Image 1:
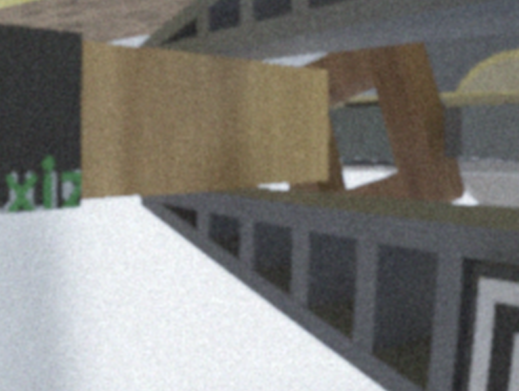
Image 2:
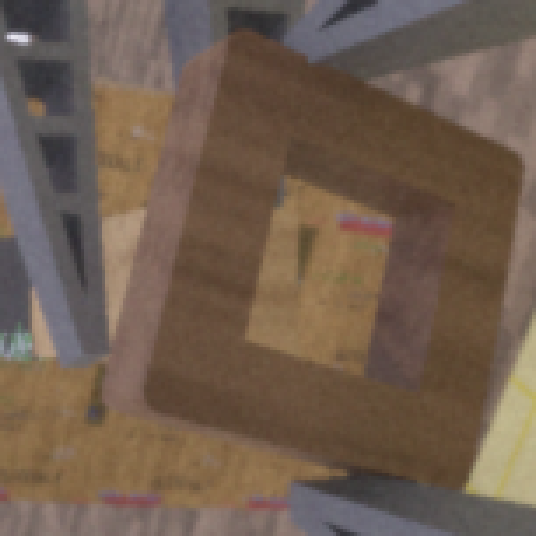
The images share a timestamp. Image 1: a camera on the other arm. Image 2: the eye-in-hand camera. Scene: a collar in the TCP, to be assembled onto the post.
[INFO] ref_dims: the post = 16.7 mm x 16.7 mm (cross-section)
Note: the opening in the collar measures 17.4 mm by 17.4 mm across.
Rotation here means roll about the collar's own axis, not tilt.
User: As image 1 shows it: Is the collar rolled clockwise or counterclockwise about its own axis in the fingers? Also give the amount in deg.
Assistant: 17° counterclockwise
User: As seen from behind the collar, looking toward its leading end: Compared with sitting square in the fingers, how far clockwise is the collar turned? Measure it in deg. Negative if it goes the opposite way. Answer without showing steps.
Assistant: 17
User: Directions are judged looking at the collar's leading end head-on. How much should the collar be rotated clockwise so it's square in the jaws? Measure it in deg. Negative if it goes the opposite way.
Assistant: 17
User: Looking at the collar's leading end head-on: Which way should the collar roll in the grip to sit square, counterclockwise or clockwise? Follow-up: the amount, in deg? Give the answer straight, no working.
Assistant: 17° clockwise
